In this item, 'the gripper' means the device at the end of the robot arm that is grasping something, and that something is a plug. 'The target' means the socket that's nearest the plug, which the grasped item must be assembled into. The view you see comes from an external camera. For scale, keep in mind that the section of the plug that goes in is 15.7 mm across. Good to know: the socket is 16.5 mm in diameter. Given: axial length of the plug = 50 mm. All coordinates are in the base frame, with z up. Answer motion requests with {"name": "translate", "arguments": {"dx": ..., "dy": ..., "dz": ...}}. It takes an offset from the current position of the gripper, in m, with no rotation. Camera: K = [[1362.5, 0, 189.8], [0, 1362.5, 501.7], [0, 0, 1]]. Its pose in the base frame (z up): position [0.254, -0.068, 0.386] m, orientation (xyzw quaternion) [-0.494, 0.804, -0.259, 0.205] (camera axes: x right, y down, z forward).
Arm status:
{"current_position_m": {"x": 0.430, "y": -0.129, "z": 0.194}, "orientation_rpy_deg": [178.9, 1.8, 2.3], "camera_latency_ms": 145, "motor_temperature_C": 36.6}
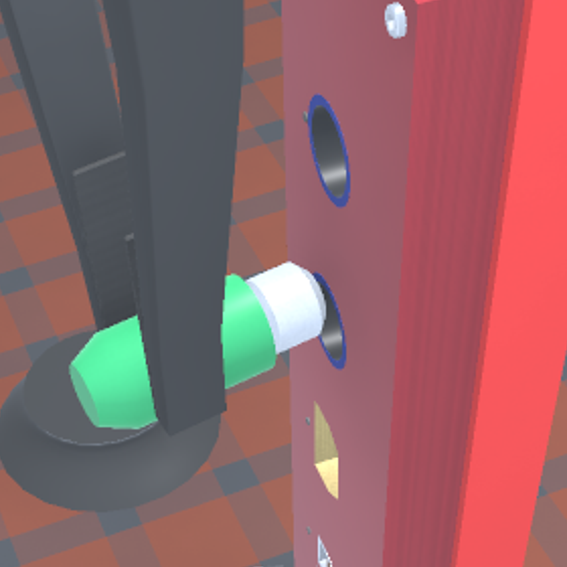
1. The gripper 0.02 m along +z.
{"name": "translate", "arguments": {"dx": 0.000, "dy": 0.000, "dz": 0.020}}

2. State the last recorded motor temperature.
36.6 C
